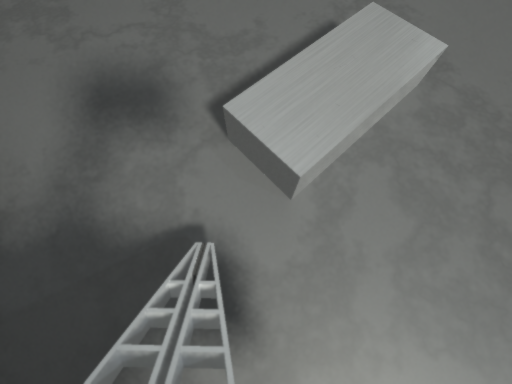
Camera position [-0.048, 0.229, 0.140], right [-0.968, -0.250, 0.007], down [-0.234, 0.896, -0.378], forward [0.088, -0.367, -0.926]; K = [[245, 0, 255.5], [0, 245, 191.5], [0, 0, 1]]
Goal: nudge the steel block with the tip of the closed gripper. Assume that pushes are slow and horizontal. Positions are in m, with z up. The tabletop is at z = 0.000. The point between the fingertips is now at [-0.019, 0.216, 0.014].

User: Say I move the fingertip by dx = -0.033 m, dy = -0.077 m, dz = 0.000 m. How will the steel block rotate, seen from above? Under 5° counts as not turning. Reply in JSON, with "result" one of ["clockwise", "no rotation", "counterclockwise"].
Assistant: {"result": "no rotation"}

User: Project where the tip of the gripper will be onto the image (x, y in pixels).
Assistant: [298, 138]

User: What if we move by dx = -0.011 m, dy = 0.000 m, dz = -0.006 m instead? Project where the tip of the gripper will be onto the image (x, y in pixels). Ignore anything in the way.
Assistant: [226, 255]

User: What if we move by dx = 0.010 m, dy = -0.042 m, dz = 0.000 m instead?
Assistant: [212, 171]

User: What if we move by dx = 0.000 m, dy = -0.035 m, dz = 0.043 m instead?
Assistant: [214, 142]
